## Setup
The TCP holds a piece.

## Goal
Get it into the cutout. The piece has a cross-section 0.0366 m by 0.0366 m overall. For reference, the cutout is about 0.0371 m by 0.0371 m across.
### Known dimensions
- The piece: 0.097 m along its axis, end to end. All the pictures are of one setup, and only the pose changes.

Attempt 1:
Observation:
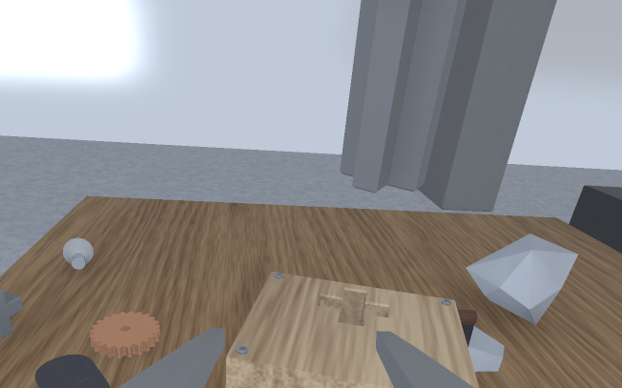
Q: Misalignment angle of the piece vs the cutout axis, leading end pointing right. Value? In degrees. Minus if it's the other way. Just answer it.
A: 0

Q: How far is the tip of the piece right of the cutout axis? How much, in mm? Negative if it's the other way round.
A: 2.5

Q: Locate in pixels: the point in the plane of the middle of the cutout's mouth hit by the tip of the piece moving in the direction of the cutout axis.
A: [357, 308]

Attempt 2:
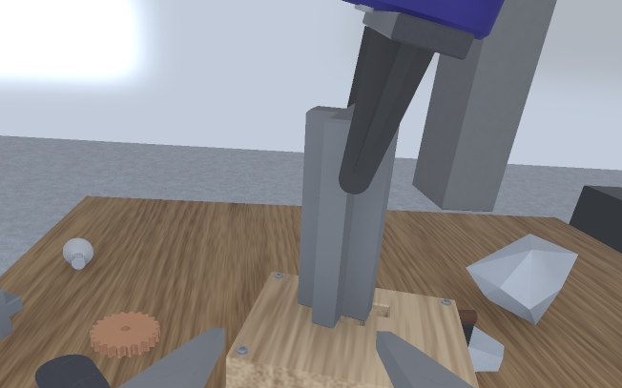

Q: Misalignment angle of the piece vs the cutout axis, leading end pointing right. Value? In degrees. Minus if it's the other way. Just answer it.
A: 2

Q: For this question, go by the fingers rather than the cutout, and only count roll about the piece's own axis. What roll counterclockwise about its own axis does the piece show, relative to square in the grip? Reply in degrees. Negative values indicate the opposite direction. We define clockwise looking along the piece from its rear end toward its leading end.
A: -19

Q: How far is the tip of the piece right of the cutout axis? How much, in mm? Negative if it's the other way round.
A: -9.8

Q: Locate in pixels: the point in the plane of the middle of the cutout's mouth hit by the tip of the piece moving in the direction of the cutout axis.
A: [333, 311]

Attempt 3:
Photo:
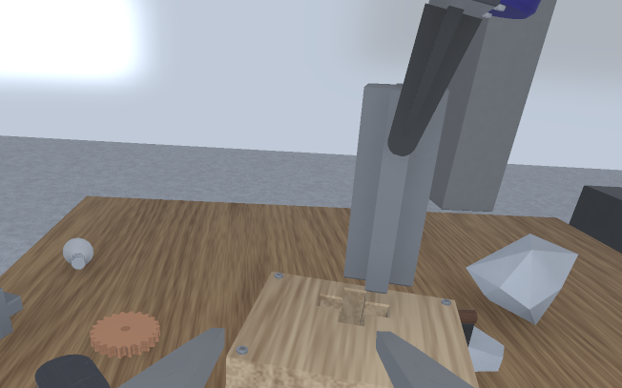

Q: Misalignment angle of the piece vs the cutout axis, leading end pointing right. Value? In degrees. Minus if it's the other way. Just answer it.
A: 2

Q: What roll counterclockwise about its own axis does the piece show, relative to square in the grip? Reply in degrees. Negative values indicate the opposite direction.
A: 0

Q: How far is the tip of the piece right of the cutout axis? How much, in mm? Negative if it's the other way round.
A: 10.3

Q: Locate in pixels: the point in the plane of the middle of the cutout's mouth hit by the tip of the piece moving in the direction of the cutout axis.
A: [374, 296]

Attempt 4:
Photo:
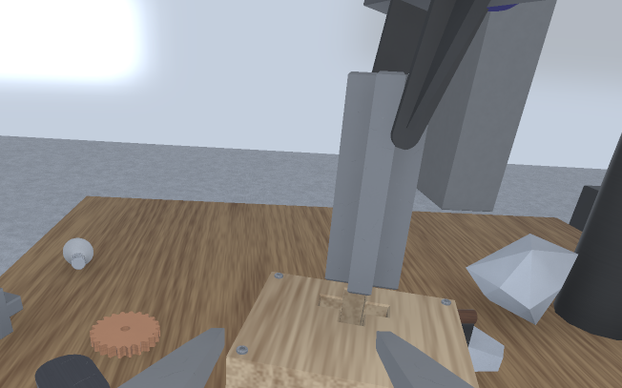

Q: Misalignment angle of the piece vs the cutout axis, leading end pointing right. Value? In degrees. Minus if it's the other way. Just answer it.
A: 1

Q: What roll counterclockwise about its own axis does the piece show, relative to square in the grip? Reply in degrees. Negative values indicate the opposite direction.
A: -23

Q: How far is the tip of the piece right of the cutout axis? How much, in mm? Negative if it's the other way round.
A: 1.9

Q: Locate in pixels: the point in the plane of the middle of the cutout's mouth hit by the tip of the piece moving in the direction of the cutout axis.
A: [356, 308]
